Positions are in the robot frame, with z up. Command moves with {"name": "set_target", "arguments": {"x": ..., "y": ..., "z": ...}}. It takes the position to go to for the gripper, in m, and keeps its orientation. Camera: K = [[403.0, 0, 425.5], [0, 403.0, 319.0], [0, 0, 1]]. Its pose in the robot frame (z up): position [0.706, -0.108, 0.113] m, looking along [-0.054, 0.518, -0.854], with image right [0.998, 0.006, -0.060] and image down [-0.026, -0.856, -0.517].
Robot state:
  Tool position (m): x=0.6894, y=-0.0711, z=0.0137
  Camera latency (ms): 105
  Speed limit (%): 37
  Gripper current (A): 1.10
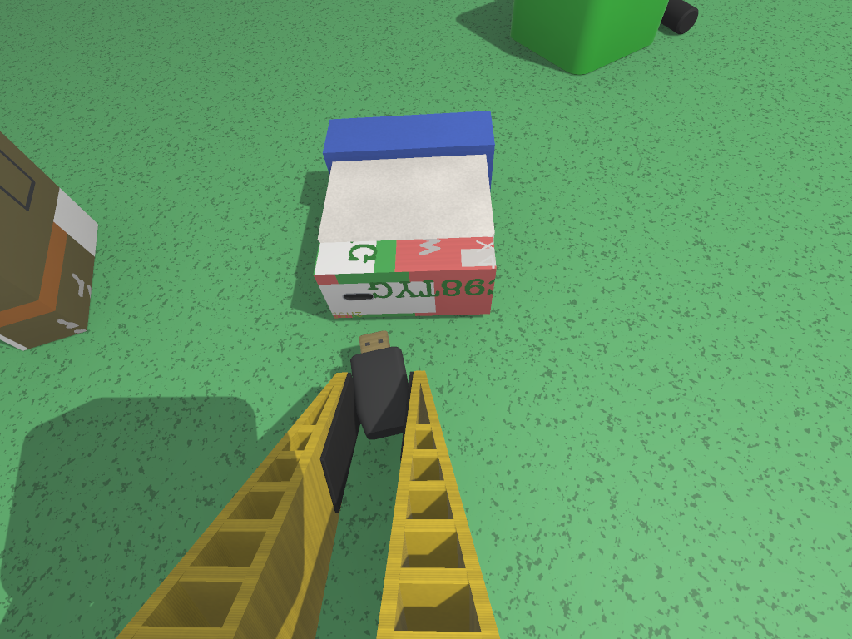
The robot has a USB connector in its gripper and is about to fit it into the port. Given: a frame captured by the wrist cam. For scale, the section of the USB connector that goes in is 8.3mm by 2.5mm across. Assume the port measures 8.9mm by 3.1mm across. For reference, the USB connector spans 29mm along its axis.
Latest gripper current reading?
1.10 A
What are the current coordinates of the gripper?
x=0.6894, y=-0.0711, z=0.0137
